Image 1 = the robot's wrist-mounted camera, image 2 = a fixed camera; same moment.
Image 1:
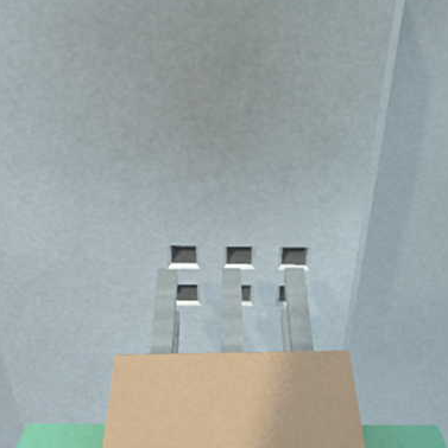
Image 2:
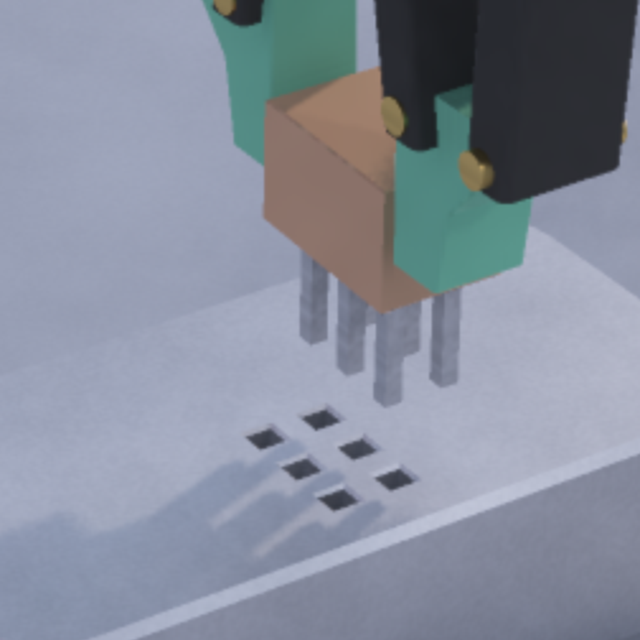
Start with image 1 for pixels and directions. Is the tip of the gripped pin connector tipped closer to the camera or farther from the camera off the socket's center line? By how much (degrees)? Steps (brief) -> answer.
If it were straight, the gripped pin connector would be seen about 48° from end-on
It's seen about 48° from end-on
Its tail end leans 48 - 48 = 0°
Answer: 0°
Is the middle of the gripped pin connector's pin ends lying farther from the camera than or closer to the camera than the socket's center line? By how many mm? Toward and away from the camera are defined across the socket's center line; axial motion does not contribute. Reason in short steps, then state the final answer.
Image 1: tip at x=230, y=295, socket at x=238, y=277
Image 2: tip at x=377, y=359, socket at x=329, y=456
Let g be the gap along the axis, d the offset away from image 1's camera, and s the offset to the right in image 1
s ≈ -1.0 mm
In image 1 it looks 2.4 mm out along the axis: 0.72 g + 0.69 d = 2.4
In image 2 it looks 11.5 mm out along the axis: 0.84 g - 0.29 d - 0.45 s = 11.5
Solving: g = 10.6 mm, d = -7.5 mm
Answer: closer, 7.5 mm
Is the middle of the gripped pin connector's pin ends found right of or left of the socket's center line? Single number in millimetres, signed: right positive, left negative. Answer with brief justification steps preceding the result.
Tip at x=230, y=295, socket at x=238, y=277
Gap along the axis ≈ 10.5 mm
Pushed straight in, it lands at x=232, y=240
Its miss has a component of 7.1 px left
Scale that way ≈ 6.93 px/mm
Offset = 7.1 / 6.93 = 1.0 mm
Answer: -1.0
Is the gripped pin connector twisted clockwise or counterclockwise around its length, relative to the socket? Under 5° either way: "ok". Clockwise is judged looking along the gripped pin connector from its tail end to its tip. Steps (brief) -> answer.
Across its tip, its midline runs from x=159, y=296 to x=301, y=294
Matched to the socket, that would run from x=159, y=296 to x=301, y=294
So it's rolled about 0°
Answer: ok
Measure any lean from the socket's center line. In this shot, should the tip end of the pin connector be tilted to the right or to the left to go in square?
It should be tilted to the right.
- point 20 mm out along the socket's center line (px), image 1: x=236, y=392
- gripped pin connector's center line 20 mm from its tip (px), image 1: x=233, y=433
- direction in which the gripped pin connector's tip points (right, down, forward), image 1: [-0.06, -0.61, 0.79]
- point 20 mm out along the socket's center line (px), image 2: x=330, y=311
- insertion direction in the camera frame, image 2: [-0.01, 0.88, 0.47]
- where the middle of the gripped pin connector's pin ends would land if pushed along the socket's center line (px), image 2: x=377, y=434
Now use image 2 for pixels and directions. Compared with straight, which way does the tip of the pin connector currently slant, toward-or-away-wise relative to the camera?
Away from the camera
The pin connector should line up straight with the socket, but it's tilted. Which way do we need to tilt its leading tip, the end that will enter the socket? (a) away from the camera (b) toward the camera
b
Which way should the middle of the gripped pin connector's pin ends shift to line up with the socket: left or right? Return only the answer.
left
